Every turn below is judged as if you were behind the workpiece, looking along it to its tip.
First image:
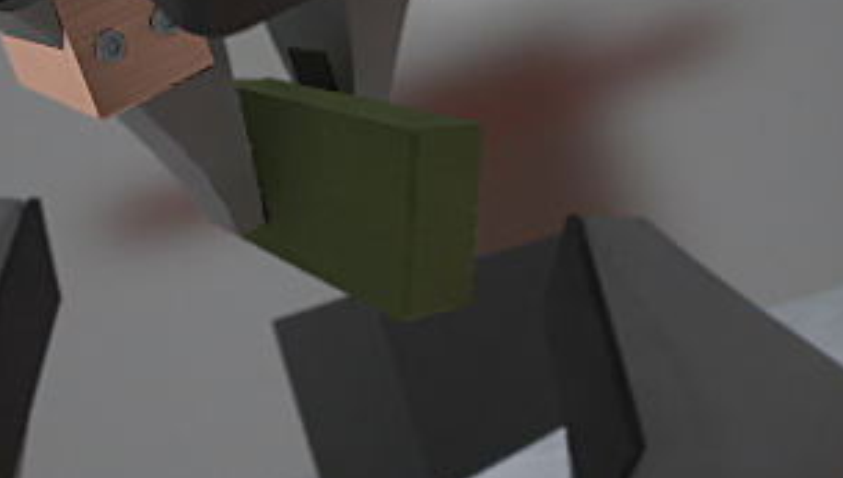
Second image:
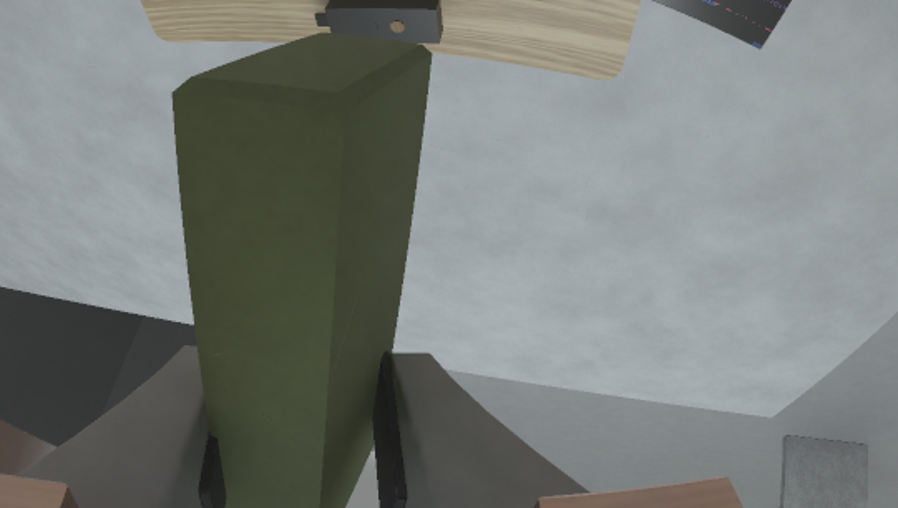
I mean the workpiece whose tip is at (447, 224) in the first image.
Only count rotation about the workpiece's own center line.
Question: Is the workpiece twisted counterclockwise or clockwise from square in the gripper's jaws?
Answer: counterclockwise
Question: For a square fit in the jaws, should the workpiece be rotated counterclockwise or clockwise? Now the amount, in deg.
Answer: clockwise, 22.2°
